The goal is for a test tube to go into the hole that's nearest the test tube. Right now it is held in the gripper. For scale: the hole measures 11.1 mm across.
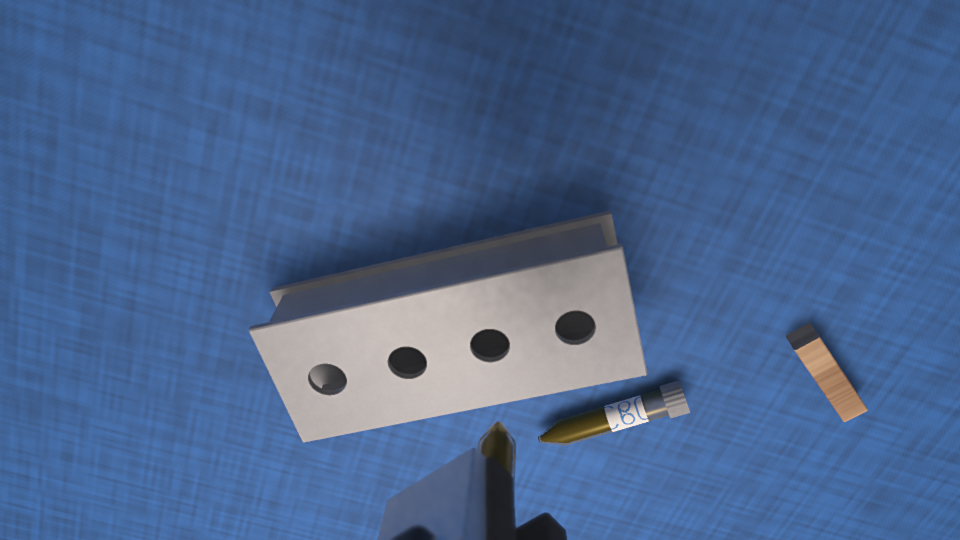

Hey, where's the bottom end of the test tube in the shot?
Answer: (498, 425)

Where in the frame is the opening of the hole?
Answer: (489, 345)

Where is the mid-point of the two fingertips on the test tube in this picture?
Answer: (480, 522)

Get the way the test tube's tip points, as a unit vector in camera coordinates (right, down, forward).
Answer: [0.06, -0.42, 0.90]

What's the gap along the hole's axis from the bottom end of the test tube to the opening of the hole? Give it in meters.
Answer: 0.0358 m

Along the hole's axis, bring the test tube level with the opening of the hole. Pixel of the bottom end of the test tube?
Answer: (498, 339)

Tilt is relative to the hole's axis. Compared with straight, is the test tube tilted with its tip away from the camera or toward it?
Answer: It's tilted with its tip away from the camera.

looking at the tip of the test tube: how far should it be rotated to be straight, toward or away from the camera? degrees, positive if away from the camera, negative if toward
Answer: -3°

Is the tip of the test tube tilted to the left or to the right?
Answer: The tip is tilted to the right.

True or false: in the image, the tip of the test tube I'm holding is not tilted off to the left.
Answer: True
